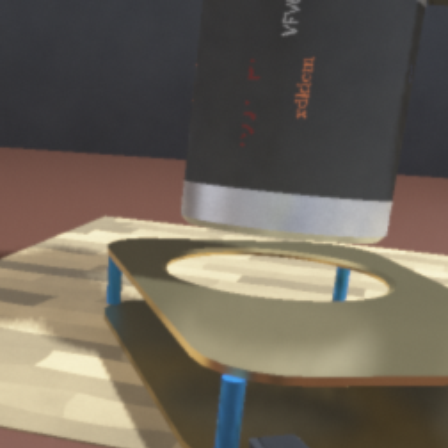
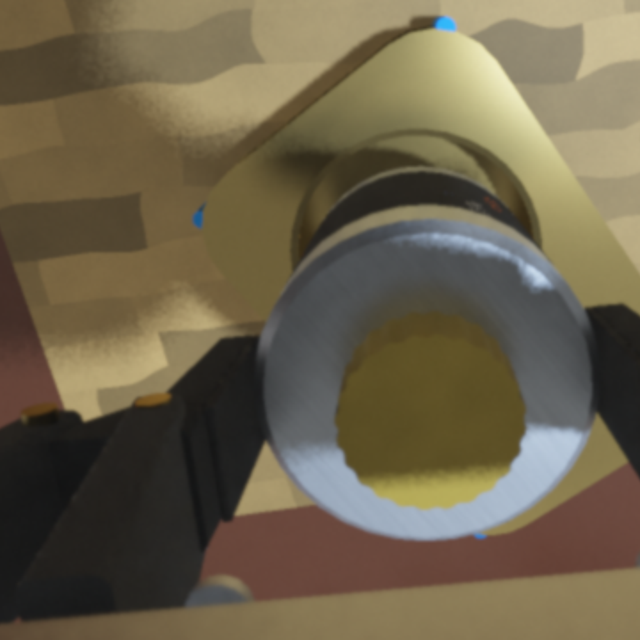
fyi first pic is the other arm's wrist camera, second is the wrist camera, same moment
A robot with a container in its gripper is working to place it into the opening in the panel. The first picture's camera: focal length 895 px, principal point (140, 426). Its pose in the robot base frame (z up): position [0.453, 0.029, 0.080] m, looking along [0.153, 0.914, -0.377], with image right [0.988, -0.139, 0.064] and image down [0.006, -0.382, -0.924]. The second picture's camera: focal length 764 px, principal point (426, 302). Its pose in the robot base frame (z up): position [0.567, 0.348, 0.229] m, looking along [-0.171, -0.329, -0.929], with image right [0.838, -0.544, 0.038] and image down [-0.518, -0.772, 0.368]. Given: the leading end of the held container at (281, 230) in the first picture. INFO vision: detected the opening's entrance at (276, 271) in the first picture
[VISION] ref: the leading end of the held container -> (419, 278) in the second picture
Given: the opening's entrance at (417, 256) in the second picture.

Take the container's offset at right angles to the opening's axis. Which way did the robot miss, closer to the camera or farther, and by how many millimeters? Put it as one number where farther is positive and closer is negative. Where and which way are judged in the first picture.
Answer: -2.3 mm
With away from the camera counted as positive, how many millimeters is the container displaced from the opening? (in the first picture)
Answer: -2.3 mm
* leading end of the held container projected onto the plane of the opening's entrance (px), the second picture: (418, 263)
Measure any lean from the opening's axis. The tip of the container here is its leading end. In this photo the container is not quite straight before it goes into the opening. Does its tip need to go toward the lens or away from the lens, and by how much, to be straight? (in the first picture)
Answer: Away from the lens, 5.0°
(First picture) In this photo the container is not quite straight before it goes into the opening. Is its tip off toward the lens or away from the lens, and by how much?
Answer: Toward the lens, 5.0°
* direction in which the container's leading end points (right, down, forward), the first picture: [-0.09, 0.95, 0.30]
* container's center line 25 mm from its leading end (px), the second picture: (421, 305)
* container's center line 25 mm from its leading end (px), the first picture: (293, 142)
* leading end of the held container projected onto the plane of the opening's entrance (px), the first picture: (276, 272)
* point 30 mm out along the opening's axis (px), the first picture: (289, 169)
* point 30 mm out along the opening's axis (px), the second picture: (420, 294)
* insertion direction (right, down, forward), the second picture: [-0.04, -0.37, 0.93]
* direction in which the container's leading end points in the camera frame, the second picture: [-0.03, -0.29, 0.96]
